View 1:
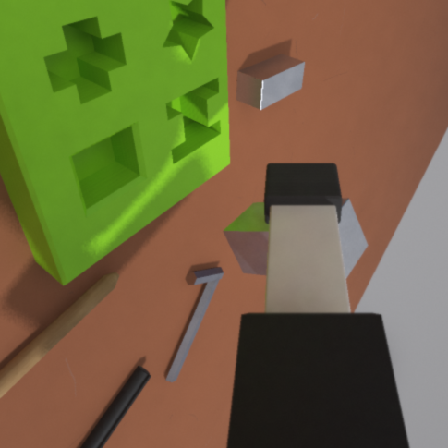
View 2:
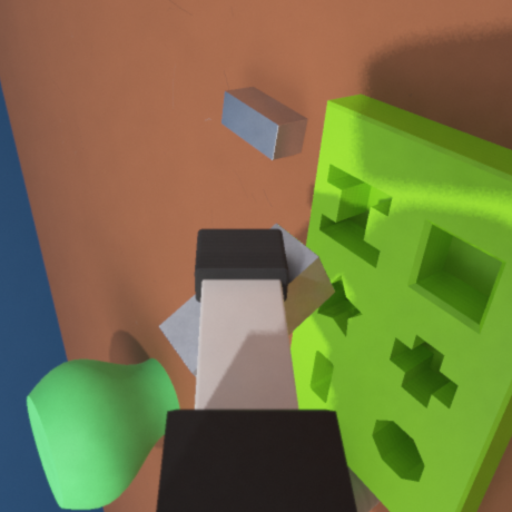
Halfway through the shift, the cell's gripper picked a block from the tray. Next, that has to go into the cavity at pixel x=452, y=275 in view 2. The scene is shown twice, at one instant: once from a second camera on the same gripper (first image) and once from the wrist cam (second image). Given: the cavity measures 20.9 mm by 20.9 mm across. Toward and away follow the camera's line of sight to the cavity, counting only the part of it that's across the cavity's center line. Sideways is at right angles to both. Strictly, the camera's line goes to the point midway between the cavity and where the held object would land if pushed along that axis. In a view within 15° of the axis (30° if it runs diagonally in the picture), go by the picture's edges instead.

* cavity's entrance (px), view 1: (112, 168)
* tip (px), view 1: (248, 236)
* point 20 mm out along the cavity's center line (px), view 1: (155, 195)
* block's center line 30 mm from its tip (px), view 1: (326, 238)
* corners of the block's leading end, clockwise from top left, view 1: (222, 230), (253, 202), (271, 242), (243, 273)
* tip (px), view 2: (306, 257)
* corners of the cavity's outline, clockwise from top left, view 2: (428, 225), (498, 263), (476, 326), (412, 284)
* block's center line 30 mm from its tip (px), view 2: (210, 344)
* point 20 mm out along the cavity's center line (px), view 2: (405, 299)
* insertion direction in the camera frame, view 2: [0.82, -0.22, 0.52]
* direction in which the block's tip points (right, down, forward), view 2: [0.75, -0.63, 0.19]
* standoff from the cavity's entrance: 44 mm
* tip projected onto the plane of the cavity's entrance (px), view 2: (422, 210)
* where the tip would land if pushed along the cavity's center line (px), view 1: (151, 179)
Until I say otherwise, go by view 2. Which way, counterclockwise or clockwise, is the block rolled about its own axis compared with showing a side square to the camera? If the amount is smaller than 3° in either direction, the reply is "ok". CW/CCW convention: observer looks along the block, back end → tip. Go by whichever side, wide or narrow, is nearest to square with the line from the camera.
counterclockwise
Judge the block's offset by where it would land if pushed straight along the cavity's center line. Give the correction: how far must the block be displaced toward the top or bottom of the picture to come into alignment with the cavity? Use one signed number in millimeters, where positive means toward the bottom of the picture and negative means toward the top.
+19 mm
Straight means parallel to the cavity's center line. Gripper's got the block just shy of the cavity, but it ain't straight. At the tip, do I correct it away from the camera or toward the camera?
Away
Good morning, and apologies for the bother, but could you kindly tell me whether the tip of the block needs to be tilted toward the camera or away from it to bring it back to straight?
Away
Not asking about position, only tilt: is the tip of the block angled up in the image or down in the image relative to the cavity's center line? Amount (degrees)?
up, 17°
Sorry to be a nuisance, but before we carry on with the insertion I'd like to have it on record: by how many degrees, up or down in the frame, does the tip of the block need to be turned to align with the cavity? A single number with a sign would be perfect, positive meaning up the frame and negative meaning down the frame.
-17°
